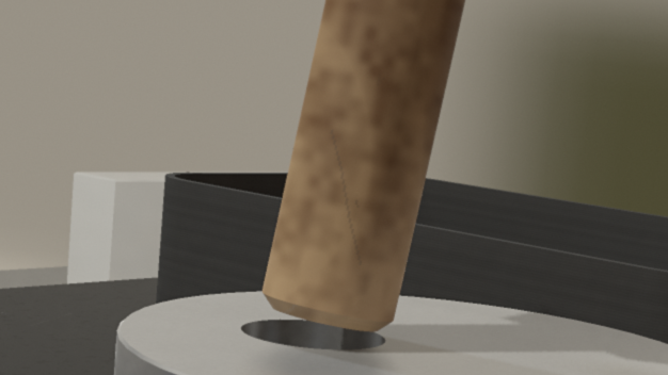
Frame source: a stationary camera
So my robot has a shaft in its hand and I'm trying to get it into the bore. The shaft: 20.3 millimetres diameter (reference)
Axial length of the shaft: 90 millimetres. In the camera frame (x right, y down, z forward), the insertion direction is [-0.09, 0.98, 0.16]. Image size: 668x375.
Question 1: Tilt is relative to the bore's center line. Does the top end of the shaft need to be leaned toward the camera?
Yes

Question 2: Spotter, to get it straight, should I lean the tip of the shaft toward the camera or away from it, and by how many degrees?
Away from the camera, 5°

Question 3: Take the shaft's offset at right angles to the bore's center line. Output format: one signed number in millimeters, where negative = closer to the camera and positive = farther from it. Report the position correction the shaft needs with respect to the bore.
2.6

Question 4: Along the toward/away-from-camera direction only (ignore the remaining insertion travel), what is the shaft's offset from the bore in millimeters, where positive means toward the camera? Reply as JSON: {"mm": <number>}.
{"mm": 2.6}

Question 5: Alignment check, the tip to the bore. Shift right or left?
left

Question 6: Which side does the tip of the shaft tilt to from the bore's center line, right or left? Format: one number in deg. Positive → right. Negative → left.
-7

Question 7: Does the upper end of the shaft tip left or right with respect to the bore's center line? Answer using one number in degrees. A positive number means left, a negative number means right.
-7

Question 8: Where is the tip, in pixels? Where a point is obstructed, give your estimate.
x=325, y=318

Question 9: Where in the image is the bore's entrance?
x=313, y=333

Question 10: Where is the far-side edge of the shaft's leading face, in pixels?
x=324, y=313

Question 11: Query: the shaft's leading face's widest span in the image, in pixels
107 px

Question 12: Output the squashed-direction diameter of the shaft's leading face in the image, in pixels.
10 px

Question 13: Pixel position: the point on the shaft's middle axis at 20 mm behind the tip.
x=353, y=189

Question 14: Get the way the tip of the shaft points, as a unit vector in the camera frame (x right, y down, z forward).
[-0.22, 0.97, 0.07]

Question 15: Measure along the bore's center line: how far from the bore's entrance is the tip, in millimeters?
3.0 mm

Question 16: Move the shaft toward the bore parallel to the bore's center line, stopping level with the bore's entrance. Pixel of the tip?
x=323, y=338

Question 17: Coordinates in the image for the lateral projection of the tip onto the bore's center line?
x=315, y=315

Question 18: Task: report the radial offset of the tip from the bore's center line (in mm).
3.0 mm
